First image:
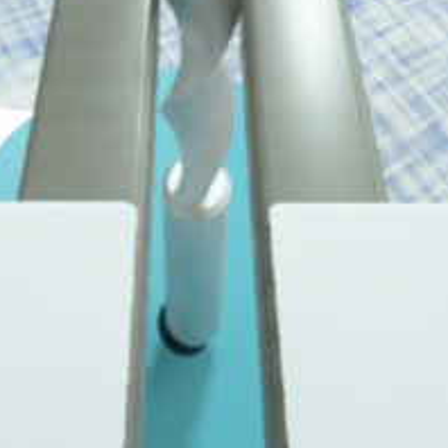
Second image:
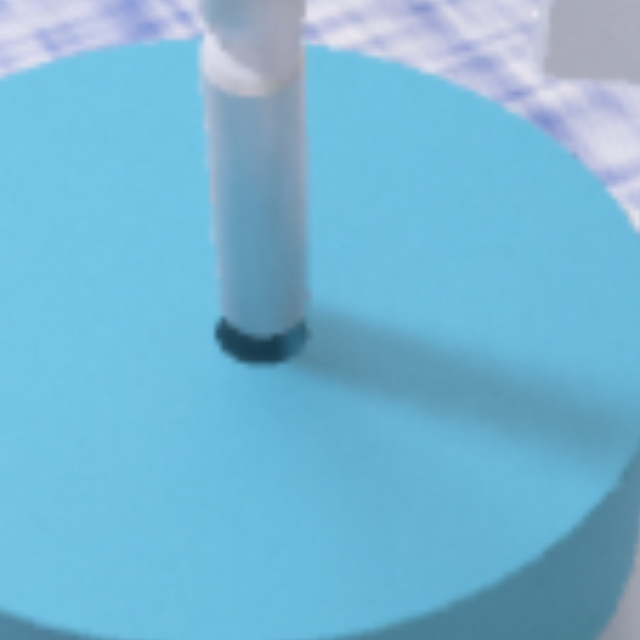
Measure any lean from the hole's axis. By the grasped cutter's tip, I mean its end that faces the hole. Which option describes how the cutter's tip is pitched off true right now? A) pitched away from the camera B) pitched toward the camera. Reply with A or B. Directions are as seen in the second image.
A
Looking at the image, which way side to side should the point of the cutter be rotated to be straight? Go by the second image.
Left
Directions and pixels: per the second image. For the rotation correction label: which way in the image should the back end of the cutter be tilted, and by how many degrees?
Right, 1.9°
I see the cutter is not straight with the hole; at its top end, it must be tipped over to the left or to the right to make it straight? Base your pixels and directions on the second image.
It must be tipped to the right.
